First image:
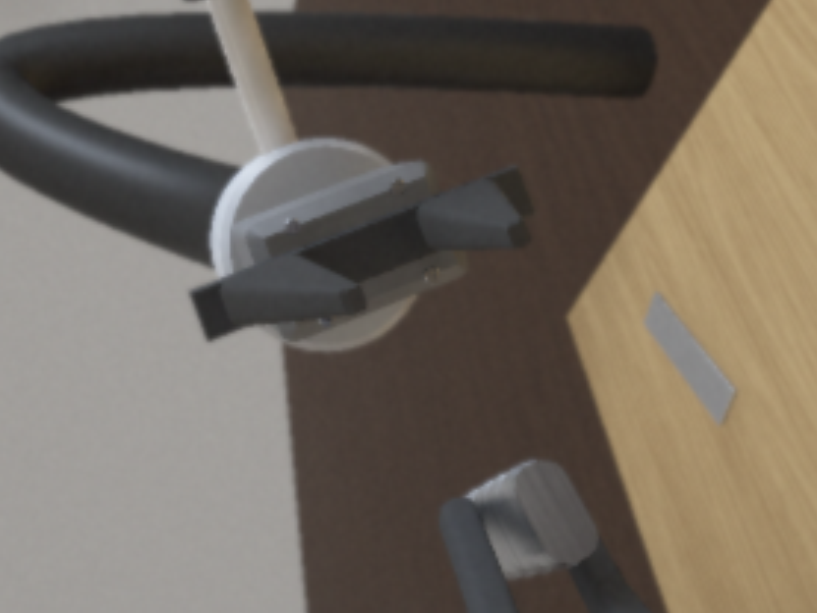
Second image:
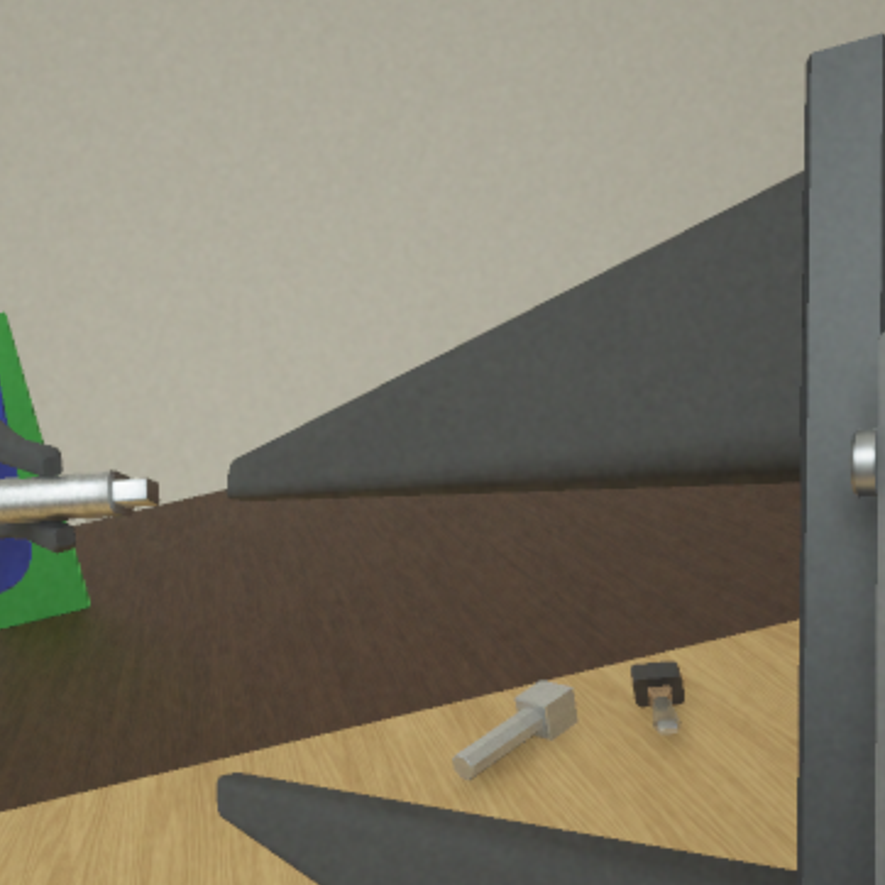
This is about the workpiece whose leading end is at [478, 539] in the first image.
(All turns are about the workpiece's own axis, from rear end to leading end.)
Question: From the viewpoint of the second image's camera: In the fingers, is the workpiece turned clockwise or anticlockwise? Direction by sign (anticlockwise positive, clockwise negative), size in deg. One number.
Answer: -22.8

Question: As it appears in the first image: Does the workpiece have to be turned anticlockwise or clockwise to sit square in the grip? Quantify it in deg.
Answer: Clockwise, 22.8 deg

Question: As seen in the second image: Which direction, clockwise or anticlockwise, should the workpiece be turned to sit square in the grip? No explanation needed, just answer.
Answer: Anticlockwise
